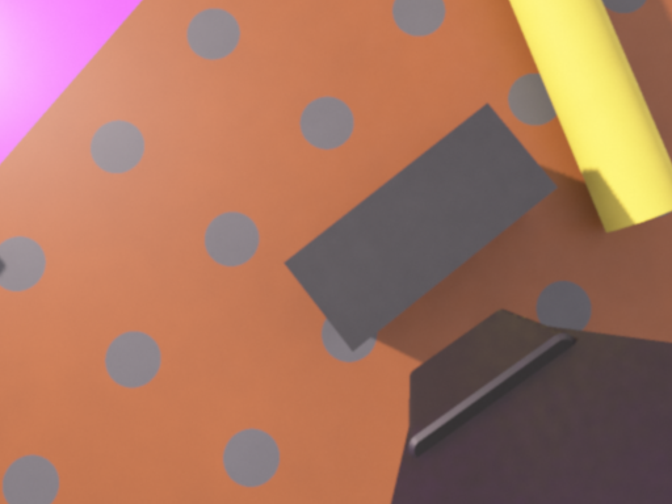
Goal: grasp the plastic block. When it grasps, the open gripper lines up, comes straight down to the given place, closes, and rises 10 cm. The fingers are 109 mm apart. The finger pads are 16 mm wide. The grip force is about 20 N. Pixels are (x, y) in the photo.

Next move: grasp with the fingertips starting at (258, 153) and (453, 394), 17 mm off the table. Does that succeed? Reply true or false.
true
